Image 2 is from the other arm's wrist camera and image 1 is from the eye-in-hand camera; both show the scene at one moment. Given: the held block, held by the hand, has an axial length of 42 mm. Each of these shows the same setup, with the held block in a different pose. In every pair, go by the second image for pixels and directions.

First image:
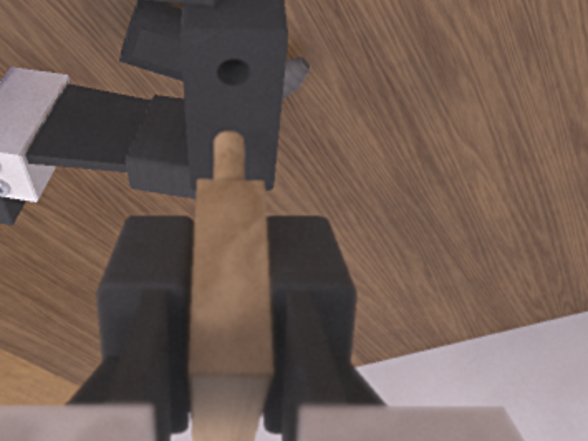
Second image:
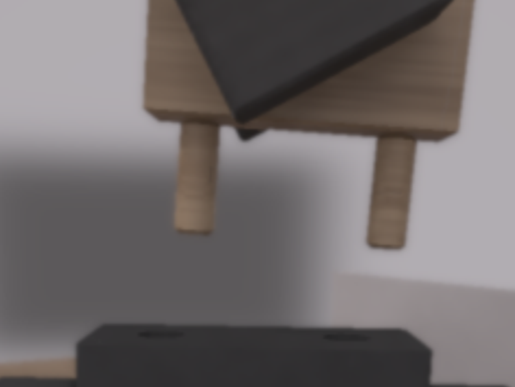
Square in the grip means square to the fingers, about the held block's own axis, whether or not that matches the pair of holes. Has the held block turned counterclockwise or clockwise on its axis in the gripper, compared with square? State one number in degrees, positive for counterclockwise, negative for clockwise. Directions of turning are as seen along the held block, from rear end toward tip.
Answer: -2
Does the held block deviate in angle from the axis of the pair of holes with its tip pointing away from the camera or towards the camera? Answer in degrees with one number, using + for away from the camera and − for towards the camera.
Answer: 0
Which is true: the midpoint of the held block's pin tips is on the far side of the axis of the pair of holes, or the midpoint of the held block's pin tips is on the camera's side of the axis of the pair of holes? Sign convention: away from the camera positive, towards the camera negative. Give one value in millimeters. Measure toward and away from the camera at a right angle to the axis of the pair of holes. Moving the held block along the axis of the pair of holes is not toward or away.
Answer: -1
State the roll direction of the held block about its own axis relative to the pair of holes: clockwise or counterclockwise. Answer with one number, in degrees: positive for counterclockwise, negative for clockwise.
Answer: -2
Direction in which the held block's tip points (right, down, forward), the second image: [-0.08, 0.98, 0.19]

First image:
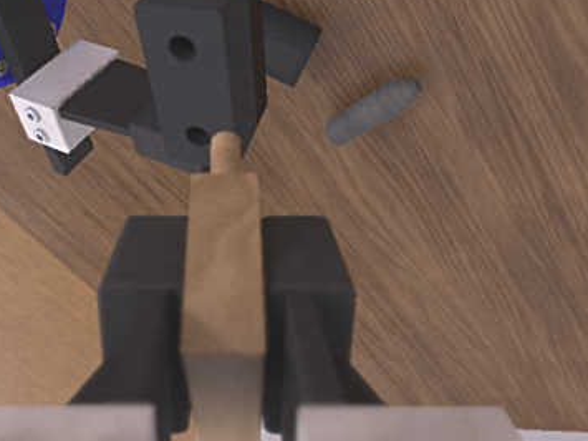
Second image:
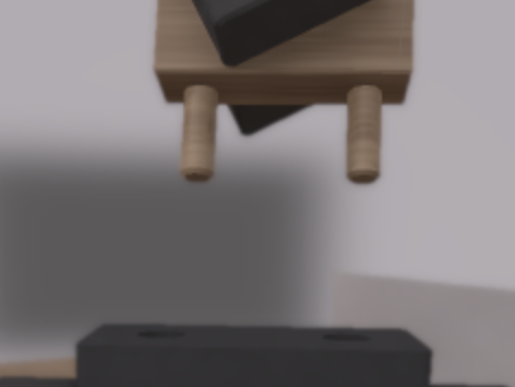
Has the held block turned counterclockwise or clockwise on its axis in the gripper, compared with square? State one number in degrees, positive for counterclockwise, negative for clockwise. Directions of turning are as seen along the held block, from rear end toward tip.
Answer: 2
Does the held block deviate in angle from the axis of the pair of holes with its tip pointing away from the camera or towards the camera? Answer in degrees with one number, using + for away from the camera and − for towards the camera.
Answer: -19
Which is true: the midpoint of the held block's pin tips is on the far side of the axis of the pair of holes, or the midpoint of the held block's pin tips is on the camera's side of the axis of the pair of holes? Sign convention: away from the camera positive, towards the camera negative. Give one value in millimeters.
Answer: 15
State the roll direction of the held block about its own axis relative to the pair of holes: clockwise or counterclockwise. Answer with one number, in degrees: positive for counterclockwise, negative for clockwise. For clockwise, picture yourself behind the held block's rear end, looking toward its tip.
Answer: -4
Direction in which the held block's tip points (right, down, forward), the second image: [-0.04, 0.99, -0.14]

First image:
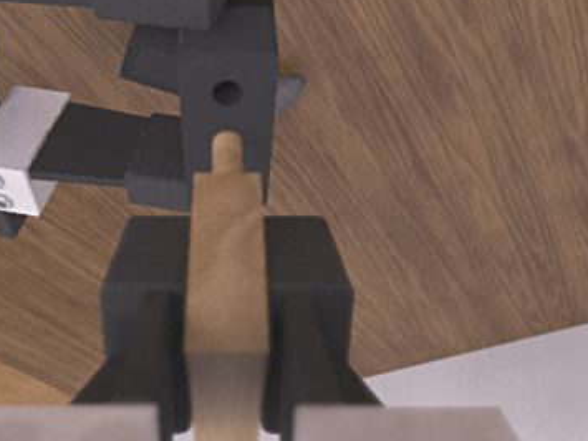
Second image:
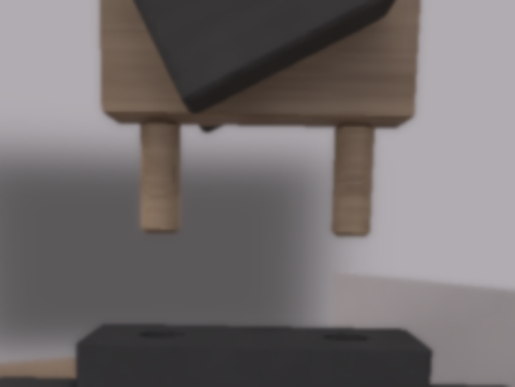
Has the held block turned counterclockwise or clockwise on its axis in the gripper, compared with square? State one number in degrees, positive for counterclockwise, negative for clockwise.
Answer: 0
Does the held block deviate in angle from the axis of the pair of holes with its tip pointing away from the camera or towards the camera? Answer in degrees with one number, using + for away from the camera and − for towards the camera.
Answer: 0
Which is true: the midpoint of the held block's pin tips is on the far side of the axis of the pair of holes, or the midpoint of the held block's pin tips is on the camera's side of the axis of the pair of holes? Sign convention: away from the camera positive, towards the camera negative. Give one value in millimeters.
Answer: 0
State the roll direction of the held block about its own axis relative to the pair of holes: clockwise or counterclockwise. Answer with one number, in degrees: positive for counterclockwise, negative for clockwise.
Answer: 0
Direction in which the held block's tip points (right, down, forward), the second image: [-0.02, 0.98, 0.19]

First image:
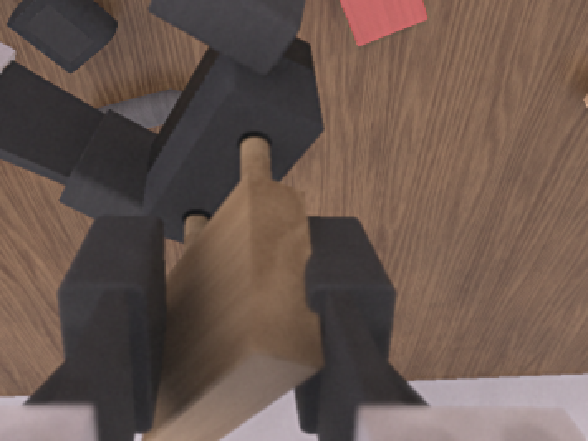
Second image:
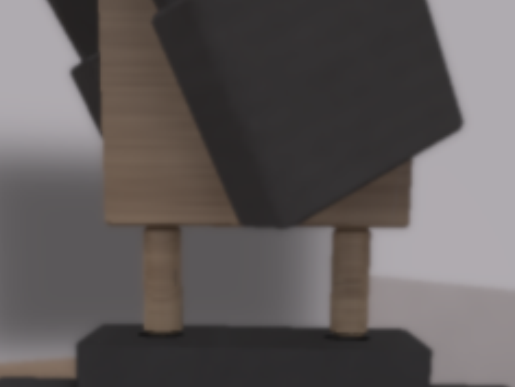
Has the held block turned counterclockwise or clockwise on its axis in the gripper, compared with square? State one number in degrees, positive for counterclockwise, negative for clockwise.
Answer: -27
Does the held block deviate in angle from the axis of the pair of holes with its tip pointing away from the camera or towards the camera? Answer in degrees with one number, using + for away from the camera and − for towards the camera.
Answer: 0
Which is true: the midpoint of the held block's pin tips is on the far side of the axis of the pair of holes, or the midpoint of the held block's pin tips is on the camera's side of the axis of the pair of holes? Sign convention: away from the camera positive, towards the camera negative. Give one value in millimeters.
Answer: 0
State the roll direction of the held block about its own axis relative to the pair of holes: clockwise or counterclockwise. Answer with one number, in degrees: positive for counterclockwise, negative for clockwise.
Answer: 0
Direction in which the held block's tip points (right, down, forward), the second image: [-0.01, 0.98, 0.19]

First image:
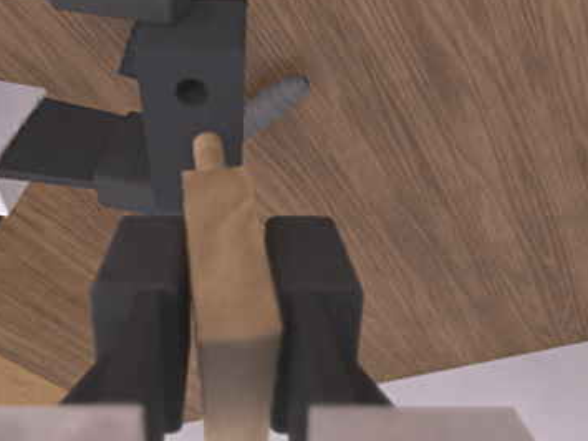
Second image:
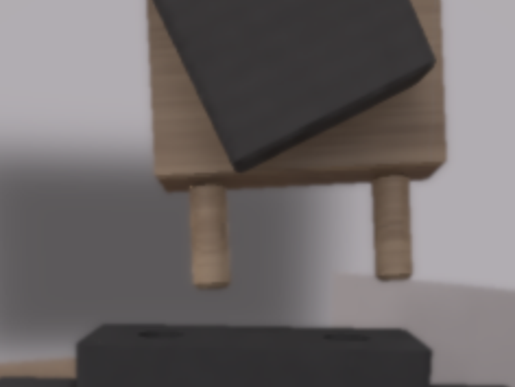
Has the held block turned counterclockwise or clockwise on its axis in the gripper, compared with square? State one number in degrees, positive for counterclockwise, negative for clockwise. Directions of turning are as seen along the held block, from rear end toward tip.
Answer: 0
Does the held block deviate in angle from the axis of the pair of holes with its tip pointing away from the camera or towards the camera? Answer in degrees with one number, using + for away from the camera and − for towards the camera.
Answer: -9
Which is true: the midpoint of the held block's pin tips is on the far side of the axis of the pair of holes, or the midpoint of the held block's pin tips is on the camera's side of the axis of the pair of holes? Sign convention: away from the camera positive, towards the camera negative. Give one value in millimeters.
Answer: 3
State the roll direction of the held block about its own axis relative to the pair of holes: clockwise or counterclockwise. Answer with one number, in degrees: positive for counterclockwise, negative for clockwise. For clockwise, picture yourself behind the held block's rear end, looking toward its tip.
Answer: 0
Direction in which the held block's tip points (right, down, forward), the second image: [0.05, 1.00, 0.03]
